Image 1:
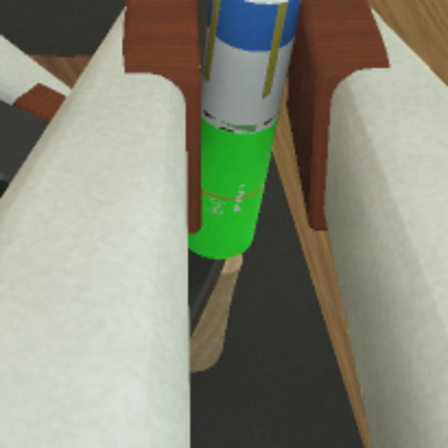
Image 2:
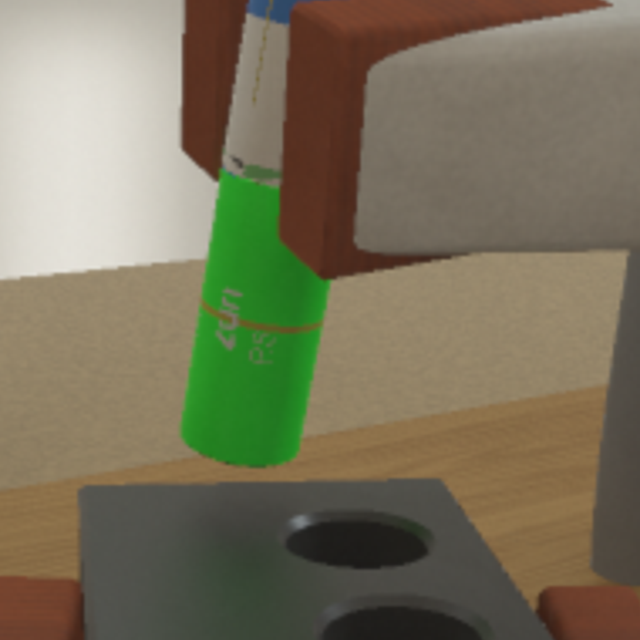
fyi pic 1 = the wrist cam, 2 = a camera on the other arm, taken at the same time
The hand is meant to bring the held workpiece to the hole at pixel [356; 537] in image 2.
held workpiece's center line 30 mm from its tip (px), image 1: [244, 69]
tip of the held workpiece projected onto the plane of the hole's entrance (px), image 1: [209, 251]
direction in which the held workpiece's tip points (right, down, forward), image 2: [-0.16, 0.91, 0.39]

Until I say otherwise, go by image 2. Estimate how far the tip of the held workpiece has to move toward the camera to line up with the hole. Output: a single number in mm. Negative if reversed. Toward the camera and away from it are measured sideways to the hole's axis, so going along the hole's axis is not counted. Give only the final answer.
10.9
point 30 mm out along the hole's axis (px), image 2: [374, 166]
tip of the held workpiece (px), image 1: [215, 232]

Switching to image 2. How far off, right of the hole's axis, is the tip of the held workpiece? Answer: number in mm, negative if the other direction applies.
-10.2

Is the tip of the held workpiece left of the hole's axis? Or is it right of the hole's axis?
left

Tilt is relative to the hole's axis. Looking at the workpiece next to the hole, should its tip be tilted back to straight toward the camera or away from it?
Its tip should be tilted back toward the camera.
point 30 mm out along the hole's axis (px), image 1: [153, 82]
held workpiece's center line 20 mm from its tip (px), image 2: [277, 223]
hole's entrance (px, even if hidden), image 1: [107, 253]
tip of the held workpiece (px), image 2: [238, 444]

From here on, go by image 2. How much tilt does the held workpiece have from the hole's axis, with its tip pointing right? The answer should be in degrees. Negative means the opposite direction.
-8.1
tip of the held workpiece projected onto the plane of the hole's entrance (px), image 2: [237, 487]

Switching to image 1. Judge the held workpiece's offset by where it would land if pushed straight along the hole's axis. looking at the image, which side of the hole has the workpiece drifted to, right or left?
right

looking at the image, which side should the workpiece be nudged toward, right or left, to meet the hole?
left
